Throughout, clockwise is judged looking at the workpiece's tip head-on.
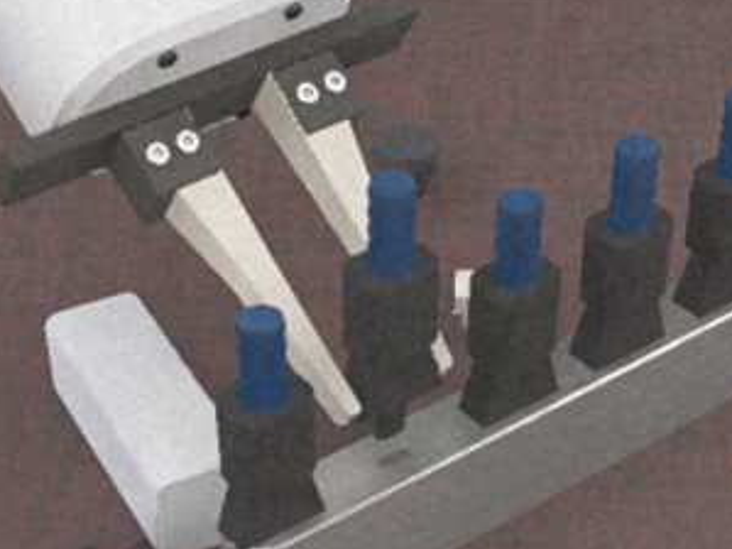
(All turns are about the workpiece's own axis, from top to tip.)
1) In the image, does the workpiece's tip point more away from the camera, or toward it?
Away
